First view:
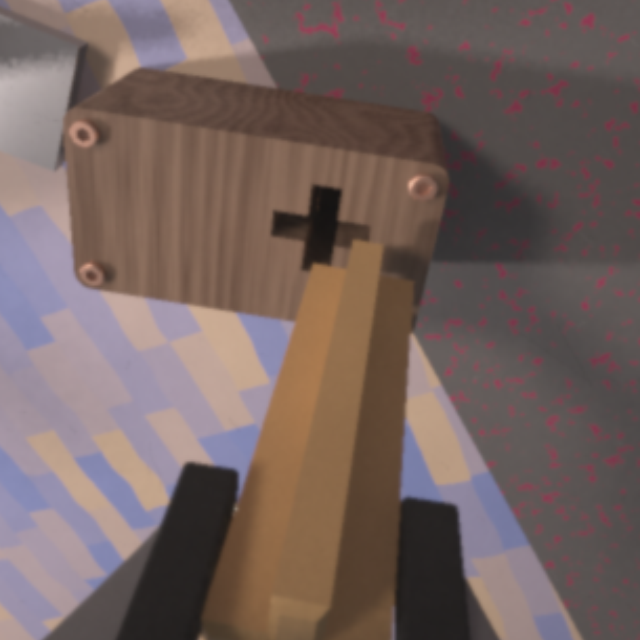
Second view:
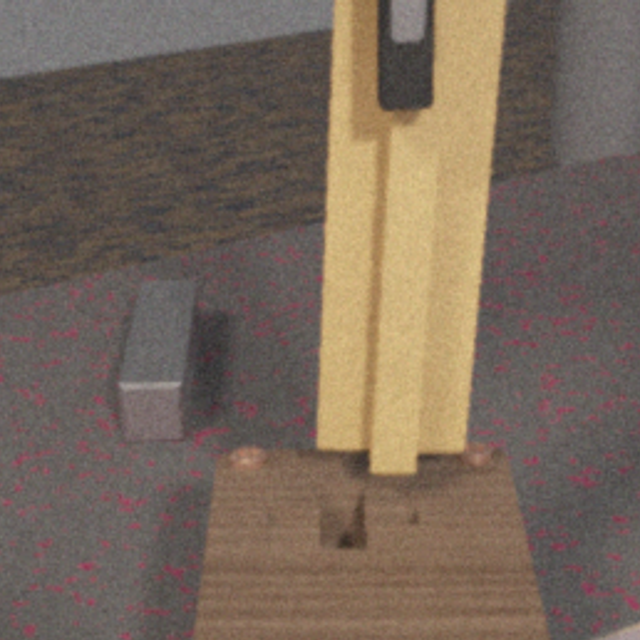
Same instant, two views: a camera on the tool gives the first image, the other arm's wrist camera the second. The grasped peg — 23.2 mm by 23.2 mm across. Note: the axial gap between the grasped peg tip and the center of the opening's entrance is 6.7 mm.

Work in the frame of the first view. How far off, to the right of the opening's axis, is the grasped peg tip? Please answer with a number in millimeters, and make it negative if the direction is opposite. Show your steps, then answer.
Tip at [362, 281], opening at [321, 231]
Gap along the axis ≈ 6.7 mm
Pushed straight in, it lands at [363, 265]
Its miss has a component of 47.9 px to the right
Scale that way ≈ 4.19 px/mm
Offset = 47.9 / 4.19 = 11.4 mm
So: 11.4
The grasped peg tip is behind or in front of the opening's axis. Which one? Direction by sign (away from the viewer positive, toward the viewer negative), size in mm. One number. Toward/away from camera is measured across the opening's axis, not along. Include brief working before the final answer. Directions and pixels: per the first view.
The first view: tip at [362, 281], opening at [321, 231]
The second view: tip at [389, 446], opening at [342, 515]
Let g be the gap along the axis, d the offset away from the first view's camera, and s the offset to the right in the first view
s ≈ 11.4 mm
In the first view it looks 9.0 mm out along the axis: 0.49 g + 0.87 d - 0.07 s = 9.0
In the second view it looks 10.9 mm out along the axis: 0.9 g + 0.43 s = 10.9
Solving: g = 6.7 mm, d = 7.5 mm
So: 7.5
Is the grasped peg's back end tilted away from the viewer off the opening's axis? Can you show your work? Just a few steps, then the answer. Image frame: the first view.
If it were straight, the grasped peg would be seen about 33° from end-on
It's seen about 36° from end-on
Its back end leans 36 - 33 = 3° away from the viewer, so its tip points toward the viewer
So: yes
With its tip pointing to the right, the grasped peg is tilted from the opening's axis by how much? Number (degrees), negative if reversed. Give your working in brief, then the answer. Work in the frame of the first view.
Tip at [362, 281]
50 mm back along its center line: [328, 461]
If it were straight, that would be at [343, 453]
The difference has a component of 13.3 px to the left
At about 6.23 px/mm, that's 13.3 / 6.23 = 2.1 mm
Its back end leans asin(2.1 / 50) = 2° that way, so its tip points to the right
So: 2
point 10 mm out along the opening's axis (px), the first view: [315, 252]
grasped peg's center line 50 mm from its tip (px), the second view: [409, 134]
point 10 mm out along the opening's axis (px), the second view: [342, 457]
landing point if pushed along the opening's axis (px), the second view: [389, 484]
